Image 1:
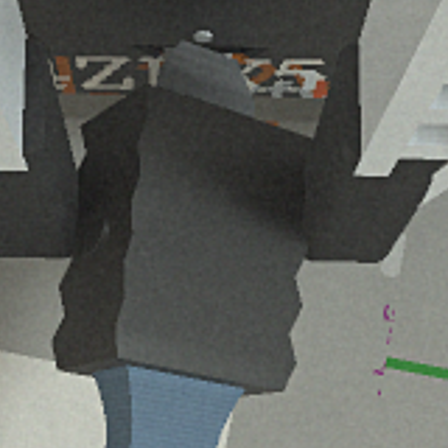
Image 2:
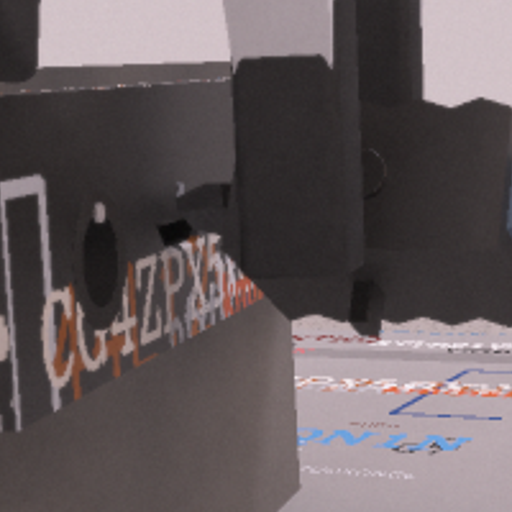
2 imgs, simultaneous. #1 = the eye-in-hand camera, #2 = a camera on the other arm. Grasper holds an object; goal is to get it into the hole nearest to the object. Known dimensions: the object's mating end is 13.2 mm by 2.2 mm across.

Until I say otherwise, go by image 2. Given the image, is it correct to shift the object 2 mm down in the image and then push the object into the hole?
No. Swing the object's rear end 5.7 deg away from the camera, pivoting on its tip. Roll it 29.1 deg counterclockwise, as seen from its rear end. Then make that move, and guide it straight in.
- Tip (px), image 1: (207, 51)
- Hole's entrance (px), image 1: (202, 53)
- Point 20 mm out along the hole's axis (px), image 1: (200, 214)
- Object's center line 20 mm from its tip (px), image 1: (188, 214)
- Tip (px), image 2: (187, 215)
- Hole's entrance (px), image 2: (181, 232)
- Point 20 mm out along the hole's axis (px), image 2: (350, 228)
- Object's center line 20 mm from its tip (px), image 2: (351, 216)
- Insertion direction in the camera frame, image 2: [-0.97, 0.02, 0.25]
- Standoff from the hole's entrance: 1 mm
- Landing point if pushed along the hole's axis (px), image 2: (181, 215)
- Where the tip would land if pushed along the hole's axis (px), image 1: (207, 46)
